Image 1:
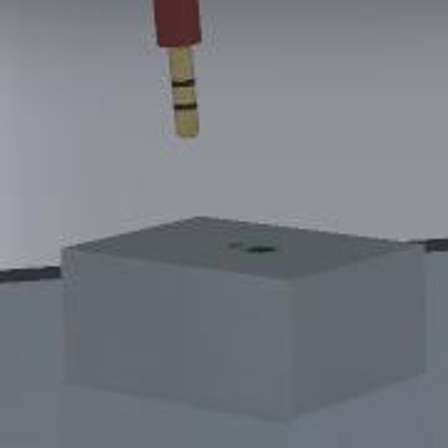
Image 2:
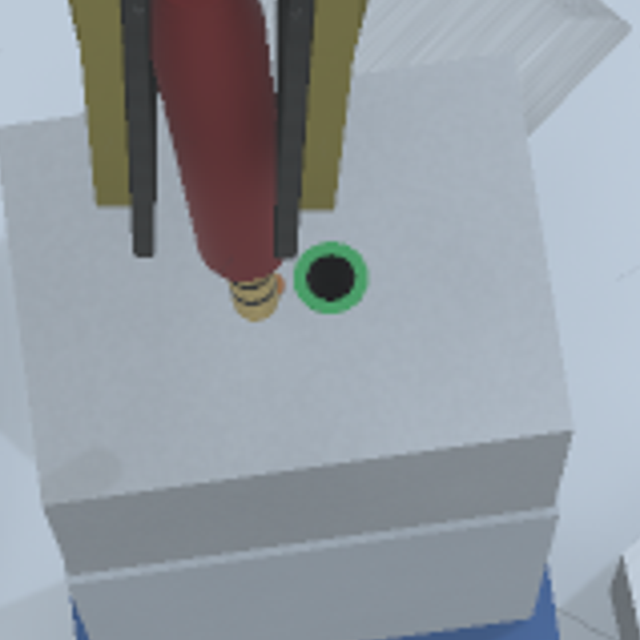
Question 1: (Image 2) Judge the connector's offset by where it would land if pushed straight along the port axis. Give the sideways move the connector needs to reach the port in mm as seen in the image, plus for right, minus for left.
+6.0 mm
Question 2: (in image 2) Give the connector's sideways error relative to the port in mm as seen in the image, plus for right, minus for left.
-6.0 mm
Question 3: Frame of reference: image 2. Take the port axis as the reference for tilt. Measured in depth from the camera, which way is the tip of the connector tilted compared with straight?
Away from the camera
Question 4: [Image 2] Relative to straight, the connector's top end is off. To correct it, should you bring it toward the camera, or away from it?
away
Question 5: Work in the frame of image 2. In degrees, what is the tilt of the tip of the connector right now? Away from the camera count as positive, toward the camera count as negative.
+4°
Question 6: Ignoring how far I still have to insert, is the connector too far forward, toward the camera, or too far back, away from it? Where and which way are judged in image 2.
It's too far forward.
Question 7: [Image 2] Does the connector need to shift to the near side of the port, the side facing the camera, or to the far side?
far
